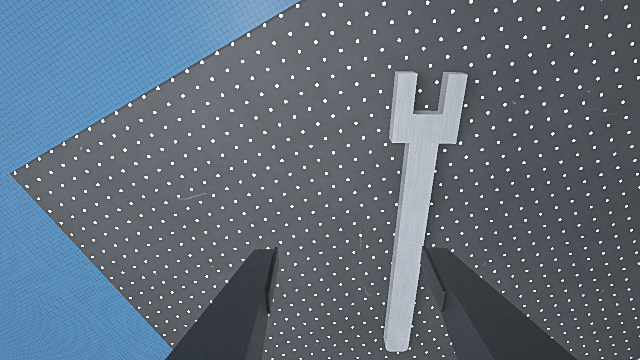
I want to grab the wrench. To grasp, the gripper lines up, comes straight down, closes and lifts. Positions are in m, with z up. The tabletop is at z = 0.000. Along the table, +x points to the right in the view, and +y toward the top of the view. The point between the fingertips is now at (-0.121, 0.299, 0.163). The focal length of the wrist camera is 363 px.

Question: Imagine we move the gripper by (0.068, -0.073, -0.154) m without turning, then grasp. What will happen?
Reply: It's held firmly, and lifts cleanly.

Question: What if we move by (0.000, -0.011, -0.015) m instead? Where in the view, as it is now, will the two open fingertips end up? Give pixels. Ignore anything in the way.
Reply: (283, 257) and (408, 256)

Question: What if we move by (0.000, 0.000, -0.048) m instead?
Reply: (289, 198) and (395, 197)
